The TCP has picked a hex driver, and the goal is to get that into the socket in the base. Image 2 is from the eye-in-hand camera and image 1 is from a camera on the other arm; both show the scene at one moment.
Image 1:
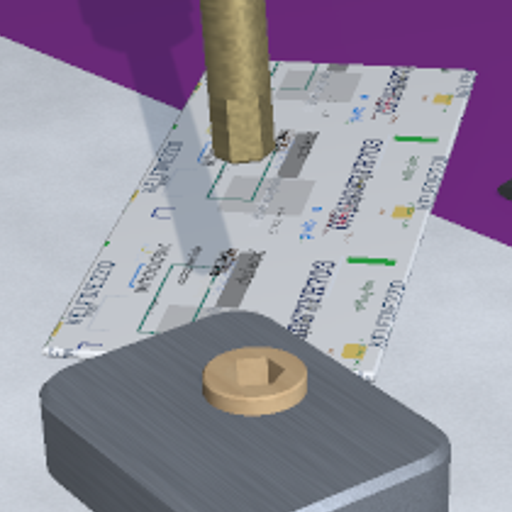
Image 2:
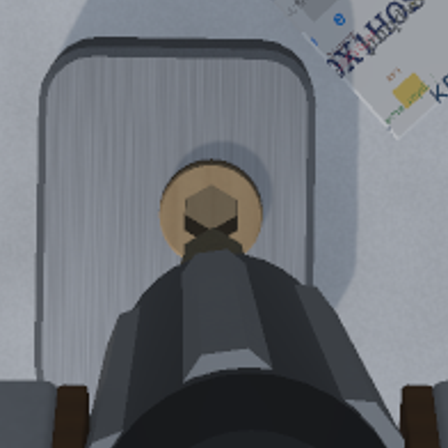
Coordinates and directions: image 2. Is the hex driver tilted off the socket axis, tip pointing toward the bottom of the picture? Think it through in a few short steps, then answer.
Tip at (212, 260)
50 mm back along its center line: (220, 316)
If it were straight, that would be at (211, 366)
The difference has a component of 48.8 px toward the top of the picture
At about 8.62 px/mm, that's 48.8 / 8.62 = 5.7 mm
Its tail end leans asin(5.7 / 50) = 7° that way, so its tip points toward the bottom of the picture
Answer: yes
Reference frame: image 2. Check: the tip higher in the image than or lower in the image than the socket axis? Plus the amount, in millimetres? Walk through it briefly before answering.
Tip at (212, 260), socket at (210, 215)
Gap along the axis ≈ 36.3 mm
Pushed straight in, it lands at (213, 205)
Its miss has a component of 9.3 px toward the top of the picture
Scale that way ≈ 6.11 px/mm
Offset = 9.3 / 6.11 = 1.5 mm
Answer: higher, 1.5 mm
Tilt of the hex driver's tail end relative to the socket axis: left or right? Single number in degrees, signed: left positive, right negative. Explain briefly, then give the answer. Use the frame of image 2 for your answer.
Tip at (212, 260)
50 mm back along its center line: (220, 316)
If it were straight, that would be at (211, 366)
The difference has a component of 9.1 px right
At about 8.54 px/mm, that's 9.1 / 8.54 = 1.1 mm
Its tail end leans asin(1.1 / 50) = 1° that way, so its tip points left
Answer: -1
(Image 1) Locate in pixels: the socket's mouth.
(254, 371)
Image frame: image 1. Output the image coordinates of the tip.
(244, 155)
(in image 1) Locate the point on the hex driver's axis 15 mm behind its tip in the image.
(236, 56)
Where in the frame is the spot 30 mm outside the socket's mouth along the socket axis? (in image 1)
(249, 198)
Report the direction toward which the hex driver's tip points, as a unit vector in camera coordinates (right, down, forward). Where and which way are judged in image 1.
[0.09, 0.83, 0.54]
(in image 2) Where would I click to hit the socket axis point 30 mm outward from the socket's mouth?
(209, 260)
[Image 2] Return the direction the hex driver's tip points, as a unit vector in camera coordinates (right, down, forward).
[-0.01, 0.13, 0.99]
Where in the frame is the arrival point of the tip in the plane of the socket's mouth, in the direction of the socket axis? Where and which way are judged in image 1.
(251, 367)
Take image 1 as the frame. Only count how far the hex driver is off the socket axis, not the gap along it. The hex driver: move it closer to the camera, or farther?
Closer
